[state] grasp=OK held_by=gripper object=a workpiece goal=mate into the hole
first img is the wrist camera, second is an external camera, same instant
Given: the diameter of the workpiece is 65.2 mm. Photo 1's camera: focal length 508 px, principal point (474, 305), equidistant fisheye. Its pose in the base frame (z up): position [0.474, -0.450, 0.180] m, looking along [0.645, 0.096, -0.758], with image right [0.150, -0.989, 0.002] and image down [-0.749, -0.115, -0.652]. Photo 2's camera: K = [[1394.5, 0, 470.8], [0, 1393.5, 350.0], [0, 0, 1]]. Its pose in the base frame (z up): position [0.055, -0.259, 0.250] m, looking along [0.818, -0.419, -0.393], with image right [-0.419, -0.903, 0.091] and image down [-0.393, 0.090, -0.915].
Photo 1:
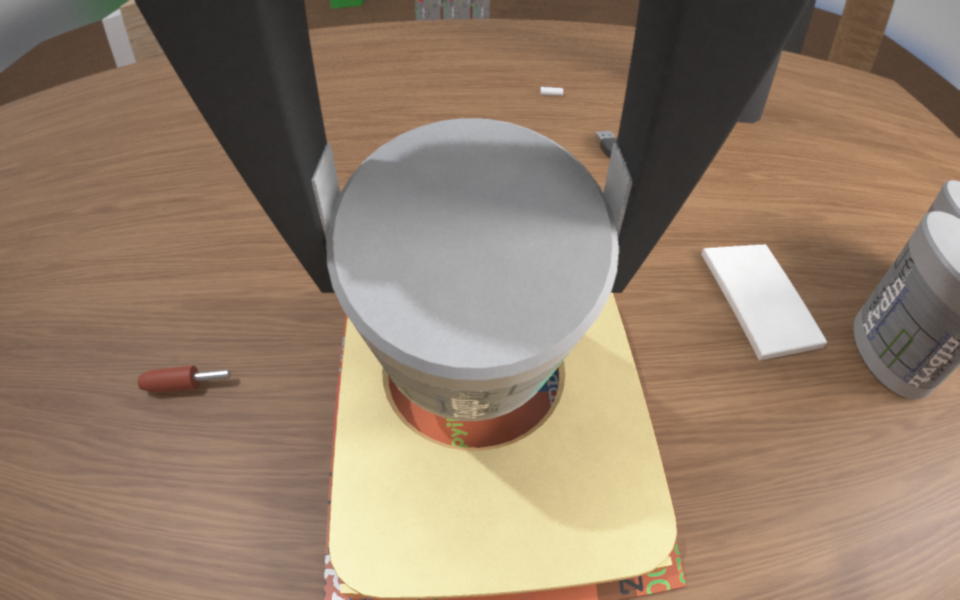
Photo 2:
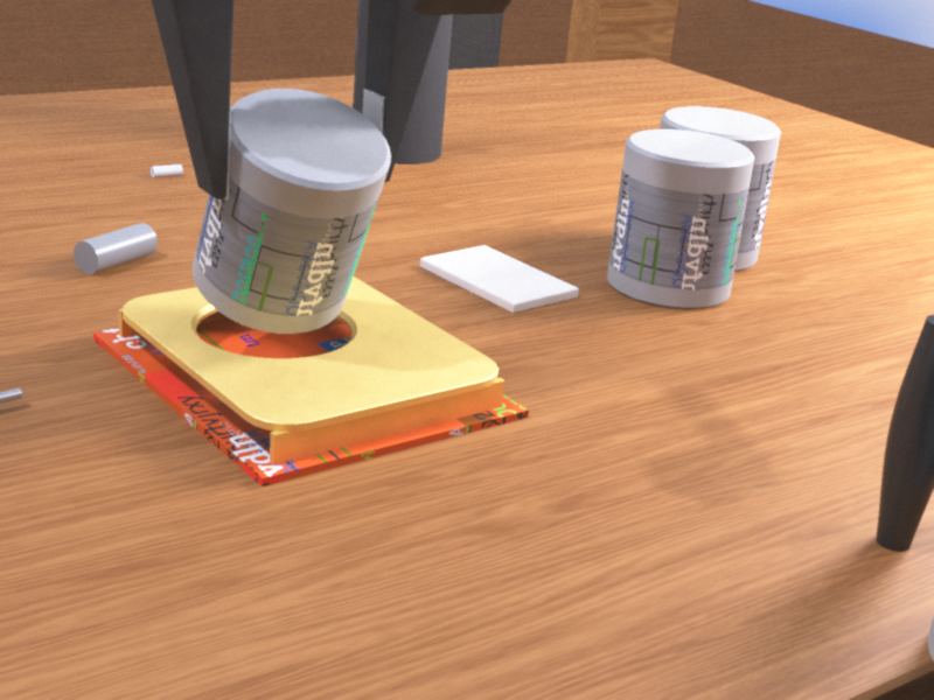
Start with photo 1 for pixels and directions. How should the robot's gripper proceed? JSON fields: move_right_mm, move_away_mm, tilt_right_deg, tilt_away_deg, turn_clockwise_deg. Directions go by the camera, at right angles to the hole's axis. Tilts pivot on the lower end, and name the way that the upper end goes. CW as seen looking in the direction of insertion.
{"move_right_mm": 1.7, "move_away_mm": -3.7, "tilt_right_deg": -1, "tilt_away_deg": 21, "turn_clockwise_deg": 0}
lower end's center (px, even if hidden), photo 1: (469, 330)
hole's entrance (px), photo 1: (473, 366)
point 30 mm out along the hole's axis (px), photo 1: (473, 316)
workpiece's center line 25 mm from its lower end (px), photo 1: (470, 308)
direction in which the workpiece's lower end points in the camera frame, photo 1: [-0.02, 0.33, 0.94]
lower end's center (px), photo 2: (269, 284)
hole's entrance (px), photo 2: (275, 325)
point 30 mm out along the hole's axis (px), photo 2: (277, 258)
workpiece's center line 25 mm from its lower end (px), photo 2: (281, 238)
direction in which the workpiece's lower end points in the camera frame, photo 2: [-0.30, 0.72, 0.63]
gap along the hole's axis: 18 mm
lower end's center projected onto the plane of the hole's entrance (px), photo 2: (267, 322)
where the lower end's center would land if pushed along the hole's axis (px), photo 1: (469, 358)
